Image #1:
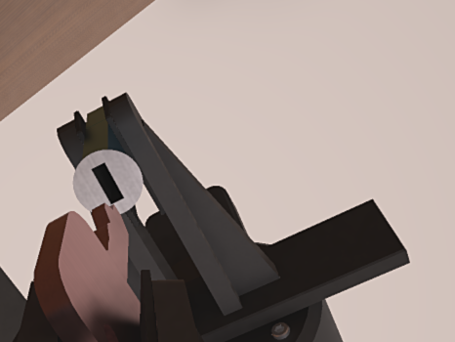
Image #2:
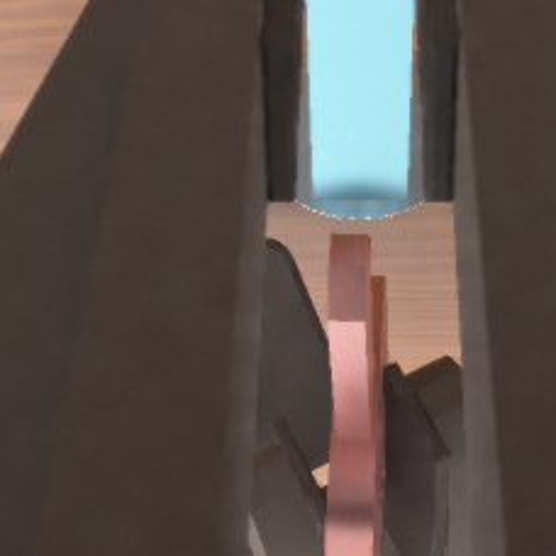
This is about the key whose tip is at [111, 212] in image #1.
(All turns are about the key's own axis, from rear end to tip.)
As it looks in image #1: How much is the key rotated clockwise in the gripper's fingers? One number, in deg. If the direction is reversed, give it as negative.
-31
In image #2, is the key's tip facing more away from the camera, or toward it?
Toward
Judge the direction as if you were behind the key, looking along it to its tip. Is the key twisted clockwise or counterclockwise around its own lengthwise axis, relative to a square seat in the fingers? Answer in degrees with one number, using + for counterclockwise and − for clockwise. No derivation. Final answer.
31
